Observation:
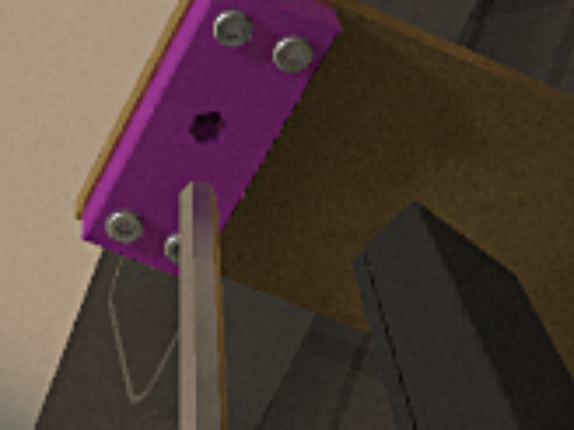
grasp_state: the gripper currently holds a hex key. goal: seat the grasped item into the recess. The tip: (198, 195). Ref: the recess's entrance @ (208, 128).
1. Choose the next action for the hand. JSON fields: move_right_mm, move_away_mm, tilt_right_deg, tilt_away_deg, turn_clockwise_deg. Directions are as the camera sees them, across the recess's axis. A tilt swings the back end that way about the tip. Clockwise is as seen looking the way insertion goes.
{"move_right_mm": 2.4, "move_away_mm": -0.3, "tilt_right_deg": 2, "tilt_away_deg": 0, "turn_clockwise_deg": -14}
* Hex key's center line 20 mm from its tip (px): (200, 283)
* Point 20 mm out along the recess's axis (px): (218, 201)
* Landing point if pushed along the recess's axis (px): (191, 132)
